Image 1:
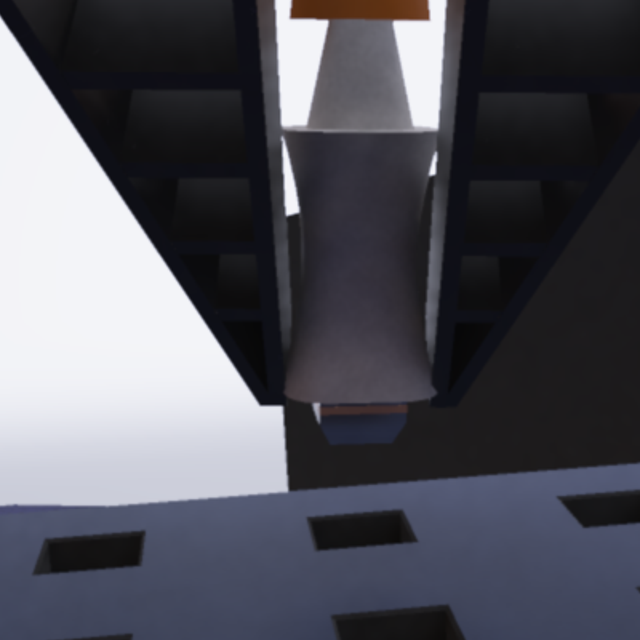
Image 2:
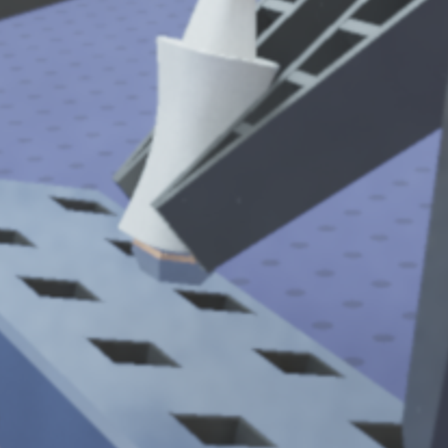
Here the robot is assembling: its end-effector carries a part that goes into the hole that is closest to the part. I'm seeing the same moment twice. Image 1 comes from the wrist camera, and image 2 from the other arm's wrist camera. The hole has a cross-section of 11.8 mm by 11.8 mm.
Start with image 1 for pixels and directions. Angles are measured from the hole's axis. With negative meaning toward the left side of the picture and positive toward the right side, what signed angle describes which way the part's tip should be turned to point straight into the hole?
+3°
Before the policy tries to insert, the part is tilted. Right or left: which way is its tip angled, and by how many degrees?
Left, 3 degrees
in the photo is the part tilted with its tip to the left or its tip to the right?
left
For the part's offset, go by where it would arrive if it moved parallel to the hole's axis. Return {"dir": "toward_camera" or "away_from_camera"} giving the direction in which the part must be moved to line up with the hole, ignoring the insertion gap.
{"dir": "away_from_camera"}
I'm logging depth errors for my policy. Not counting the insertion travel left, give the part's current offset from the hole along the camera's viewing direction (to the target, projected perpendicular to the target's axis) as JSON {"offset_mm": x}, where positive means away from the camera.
{"offset_mm": -3.5}
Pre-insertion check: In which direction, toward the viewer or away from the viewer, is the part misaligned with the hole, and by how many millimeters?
Toward the viewer, 3.5 mm
